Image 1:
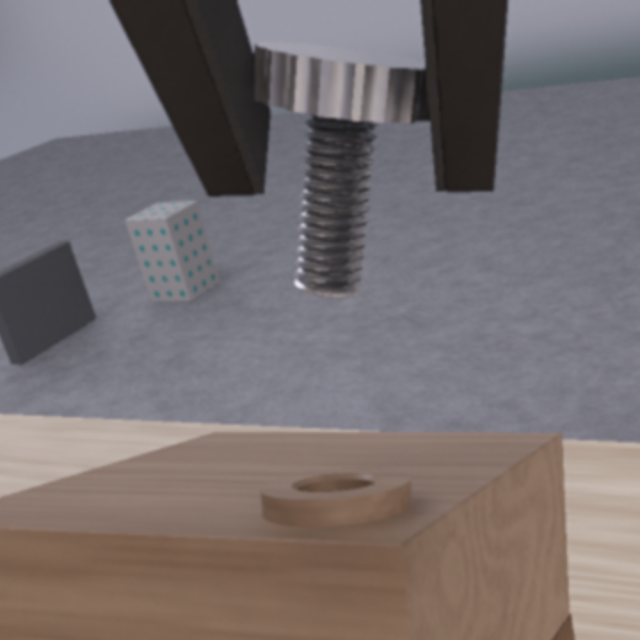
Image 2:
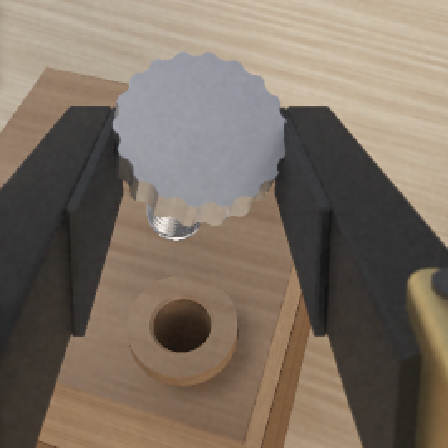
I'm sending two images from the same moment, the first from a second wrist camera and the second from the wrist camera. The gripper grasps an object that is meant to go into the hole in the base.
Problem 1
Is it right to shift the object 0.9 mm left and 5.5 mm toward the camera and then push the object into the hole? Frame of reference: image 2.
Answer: Not yet. Tilt the object's tail end 9.1° left and 15.7° away from the camera, pivoting on its tip. Then make that move, and guide it straight in.
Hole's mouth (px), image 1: (335, 482)
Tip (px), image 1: (328, 288)
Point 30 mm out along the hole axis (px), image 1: (319, 268)
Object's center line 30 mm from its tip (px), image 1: (346, 68)
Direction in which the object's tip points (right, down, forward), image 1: [-0.13, 0.91, 0.40]
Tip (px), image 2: (174, 213)
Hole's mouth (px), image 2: (182, 323)
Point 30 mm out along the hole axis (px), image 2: (171, 231)
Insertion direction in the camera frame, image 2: [0.04, 0.71, 0.70]
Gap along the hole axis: 27.2 mm
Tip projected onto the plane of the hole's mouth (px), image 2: (183, 297)
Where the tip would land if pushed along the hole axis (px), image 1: (342, 474)
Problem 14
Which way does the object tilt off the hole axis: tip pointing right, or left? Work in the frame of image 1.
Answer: Left
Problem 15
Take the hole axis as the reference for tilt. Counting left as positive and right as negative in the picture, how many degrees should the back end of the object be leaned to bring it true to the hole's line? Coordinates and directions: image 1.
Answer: 8.5°
